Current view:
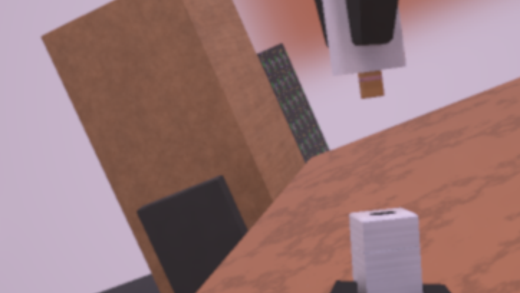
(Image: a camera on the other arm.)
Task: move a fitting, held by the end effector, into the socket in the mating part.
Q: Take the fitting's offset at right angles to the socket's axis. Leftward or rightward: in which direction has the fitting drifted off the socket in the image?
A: Leftward

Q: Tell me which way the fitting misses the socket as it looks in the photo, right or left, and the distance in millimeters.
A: Left, 0.6 millimeters

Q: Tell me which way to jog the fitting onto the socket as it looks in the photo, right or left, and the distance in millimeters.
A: Right, 0.6 millimeters

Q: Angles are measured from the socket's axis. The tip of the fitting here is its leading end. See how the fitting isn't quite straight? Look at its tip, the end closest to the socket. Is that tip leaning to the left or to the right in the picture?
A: Right

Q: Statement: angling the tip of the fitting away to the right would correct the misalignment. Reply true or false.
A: false

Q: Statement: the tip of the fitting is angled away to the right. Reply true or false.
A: true
